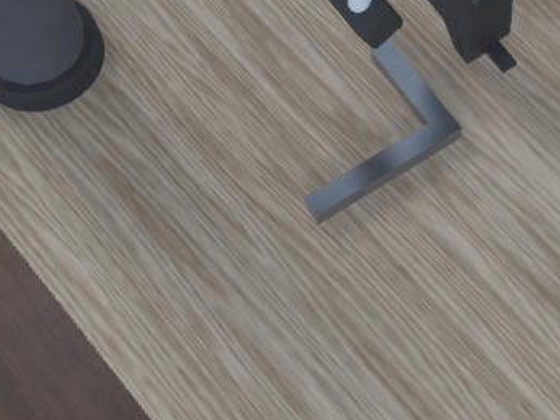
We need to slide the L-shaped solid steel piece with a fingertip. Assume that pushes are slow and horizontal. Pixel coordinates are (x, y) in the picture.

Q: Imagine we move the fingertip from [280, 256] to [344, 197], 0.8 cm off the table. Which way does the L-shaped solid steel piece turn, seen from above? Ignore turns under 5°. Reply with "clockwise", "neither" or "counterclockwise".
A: neither
